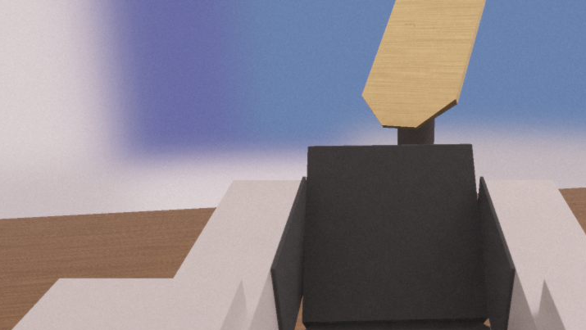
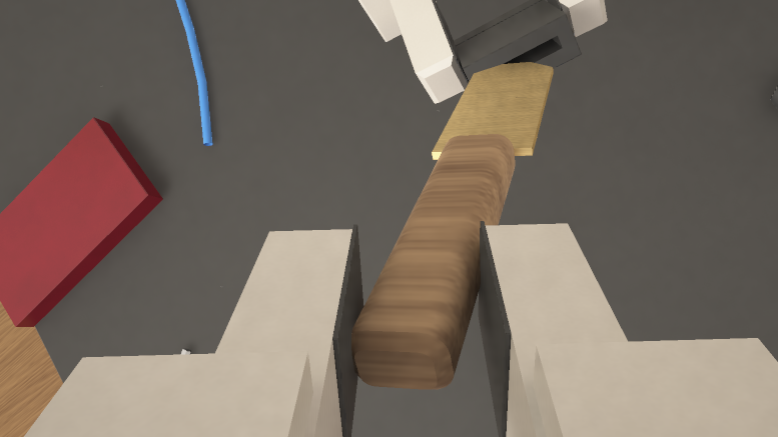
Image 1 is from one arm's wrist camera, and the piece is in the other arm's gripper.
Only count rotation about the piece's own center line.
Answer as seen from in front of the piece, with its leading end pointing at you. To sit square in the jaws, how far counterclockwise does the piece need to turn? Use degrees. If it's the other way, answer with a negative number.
9

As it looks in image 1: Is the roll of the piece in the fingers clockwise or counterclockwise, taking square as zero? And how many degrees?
clockwise, 9°

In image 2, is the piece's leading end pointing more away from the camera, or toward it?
away
